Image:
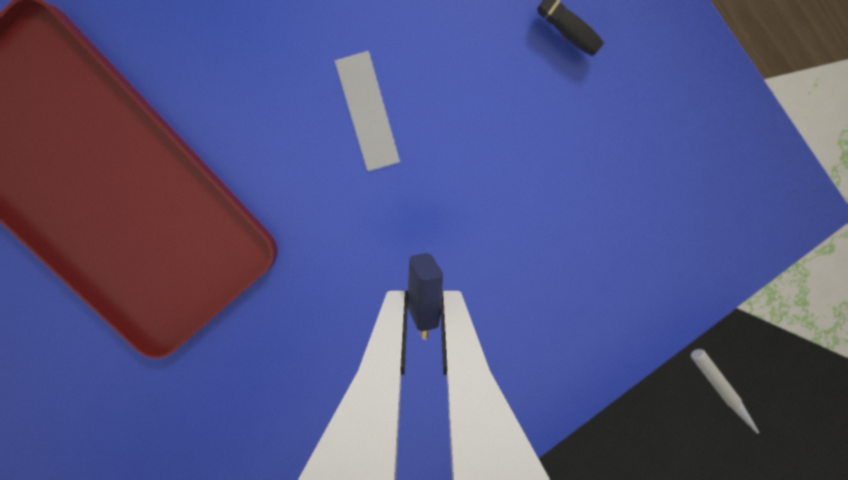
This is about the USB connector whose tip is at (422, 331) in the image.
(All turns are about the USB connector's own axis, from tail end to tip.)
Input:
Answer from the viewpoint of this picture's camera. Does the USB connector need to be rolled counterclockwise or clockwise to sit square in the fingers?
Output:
Clockwise
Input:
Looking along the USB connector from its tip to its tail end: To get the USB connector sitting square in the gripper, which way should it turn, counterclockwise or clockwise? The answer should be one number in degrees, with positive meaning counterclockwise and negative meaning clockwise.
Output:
+20
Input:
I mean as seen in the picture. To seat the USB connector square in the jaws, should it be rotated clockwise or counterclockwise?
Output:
Clockwise
